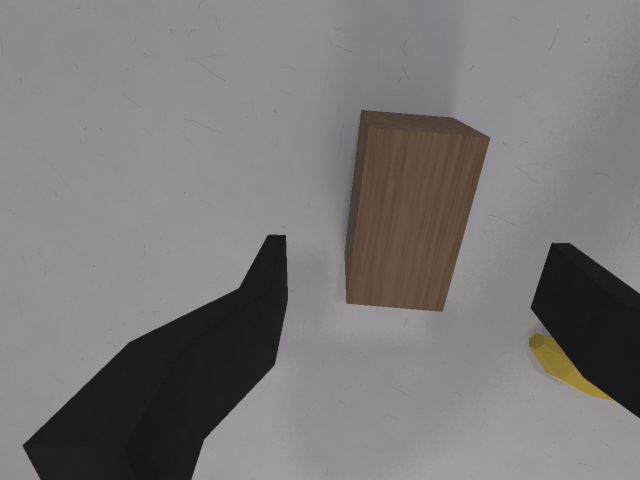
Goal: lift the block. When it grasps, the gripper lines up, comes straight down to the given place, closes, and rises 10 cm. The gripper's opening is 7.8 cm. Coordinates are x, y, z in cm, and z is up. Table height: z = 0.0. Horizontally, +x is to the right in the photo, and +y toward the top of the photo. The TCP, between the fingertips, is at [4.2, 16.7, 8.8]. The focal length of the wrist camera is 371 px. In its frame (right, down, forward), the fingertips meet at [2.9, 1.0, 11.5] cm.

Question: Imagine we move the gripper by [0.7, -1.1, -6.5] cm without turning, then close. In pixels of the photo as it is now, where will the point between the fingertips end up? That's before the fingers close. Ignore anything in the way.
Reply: [400, 221]

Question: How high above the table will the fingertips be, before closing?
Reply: 2.3 cm

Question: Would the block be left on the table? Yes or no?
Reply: No
